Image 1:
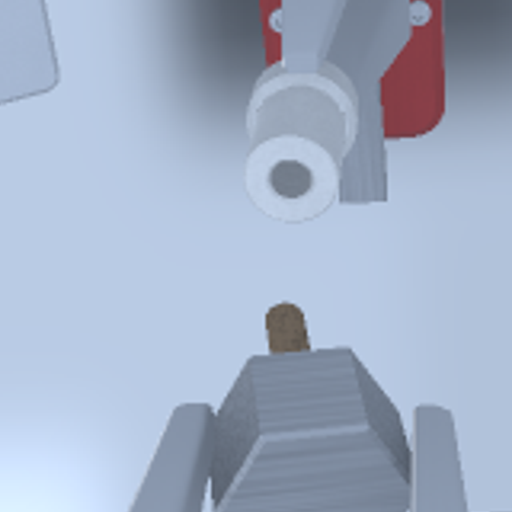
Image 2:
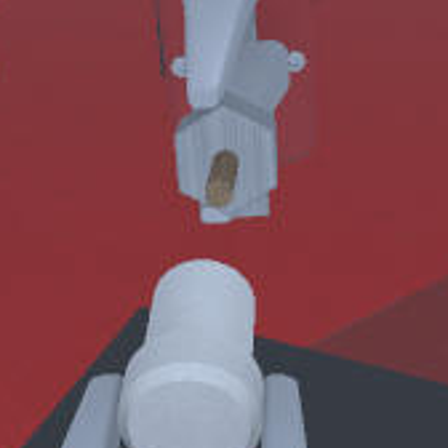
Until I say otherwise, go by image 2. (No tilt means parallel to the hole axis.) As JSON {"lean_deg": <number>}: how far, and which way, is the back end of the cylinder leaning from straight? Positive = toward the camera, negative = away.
{"lean_deg": -10.8}

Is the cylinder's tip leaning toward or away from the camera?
It's leaning toward the camera.

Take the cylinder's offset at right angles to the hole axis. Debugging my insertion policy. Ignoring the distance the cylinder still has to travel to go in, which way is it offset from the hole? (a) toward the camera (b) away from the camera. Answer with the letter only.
b

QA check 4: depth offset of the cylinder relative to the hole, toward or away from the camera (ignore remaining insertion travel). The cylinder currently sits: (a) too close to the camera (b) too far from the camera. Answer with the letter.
b

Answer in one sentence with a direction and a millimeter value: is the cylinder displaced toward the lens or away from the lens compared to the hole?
It is displaced 2 mm away from the lens.

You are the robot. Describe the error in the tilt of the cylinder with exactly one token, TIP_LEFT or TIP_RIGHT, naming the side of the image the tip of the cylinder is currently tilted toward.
TIP_LEFT
